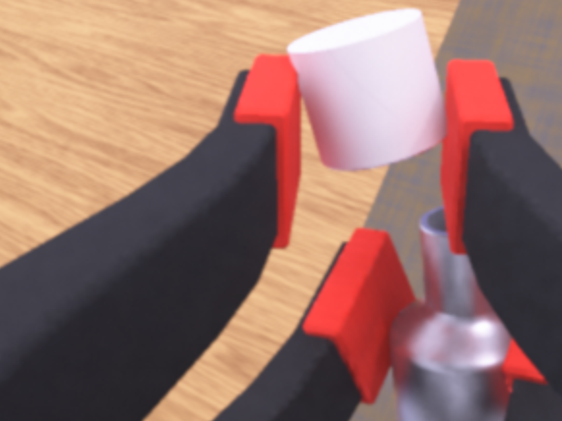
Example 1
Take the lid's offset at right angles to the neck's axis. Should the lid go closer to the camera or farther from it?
Farther
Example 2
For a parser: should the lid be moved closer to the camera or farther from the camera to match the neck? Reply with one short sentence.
It should be moved farther from the camera.
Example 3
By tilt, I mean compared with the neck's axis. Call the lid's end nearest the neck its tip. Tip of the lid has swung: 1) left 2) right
2
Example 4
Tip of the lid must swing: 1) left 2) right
1
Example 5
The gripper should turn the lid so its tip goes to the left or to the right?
So the tip goes to the left.
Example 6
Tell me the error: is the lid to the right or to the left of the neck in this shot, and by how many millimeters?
To the left, 9.2 millimeters
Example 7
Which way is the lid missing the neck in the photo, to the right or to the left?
It's missing it to the left.
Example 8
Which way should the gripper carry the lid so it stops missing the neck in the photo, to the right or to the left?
It should carry it to the right.
